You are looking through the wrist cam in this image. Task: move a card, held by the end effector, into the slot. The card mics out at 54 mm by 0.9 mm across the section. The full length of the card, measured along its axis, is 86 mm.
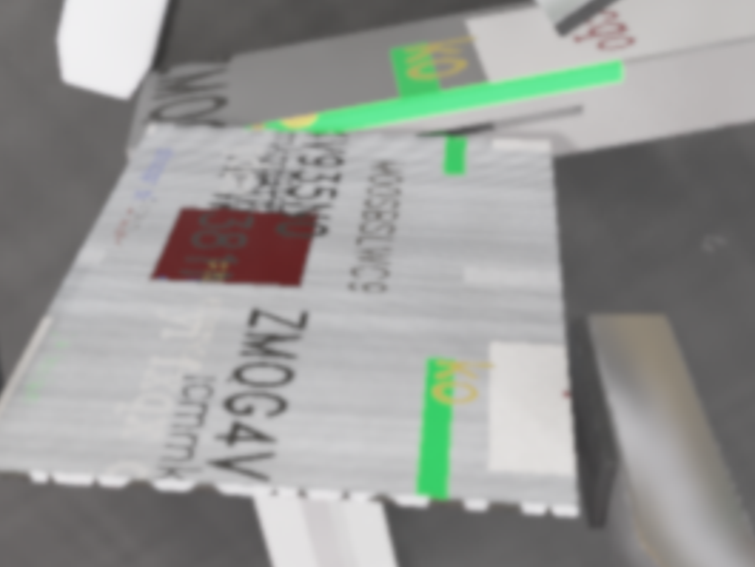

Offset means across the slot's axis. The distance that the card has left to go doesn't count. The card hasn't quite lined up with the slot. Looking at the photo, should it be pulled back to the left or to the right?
It should be pulled back to the right.
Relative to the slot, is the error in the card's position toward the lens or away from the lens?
Toward the lens
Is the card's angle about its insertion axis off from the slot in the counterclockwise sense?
No.
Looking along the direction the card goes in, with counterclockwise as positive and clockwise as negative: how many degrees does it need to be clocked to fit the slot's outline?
10°
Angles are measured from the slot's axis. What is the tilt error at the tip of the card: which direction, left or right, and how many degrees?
Right, 7°
